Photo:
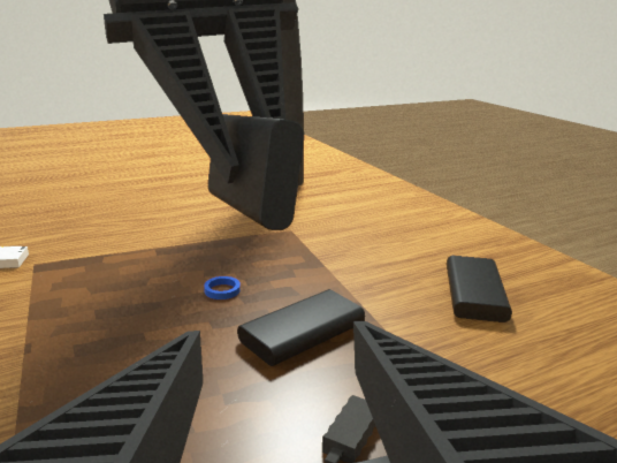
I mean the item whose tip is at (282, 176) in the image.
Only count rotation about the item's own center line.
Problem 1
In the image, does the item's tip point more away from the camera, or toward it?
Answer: Toward

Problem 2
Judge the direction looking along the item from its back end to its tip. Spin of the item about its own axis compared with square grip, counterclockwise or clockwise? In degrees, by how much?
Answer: 15° counterclockwise

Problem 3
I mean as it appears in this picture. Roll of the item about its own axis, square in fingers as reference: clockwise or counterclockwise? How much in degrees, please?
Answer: 15° clockwise

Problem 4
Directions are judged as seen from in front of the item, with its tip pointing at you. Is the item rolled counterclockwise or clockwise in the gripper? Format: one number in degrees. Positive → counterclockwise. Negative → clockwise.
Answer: -15
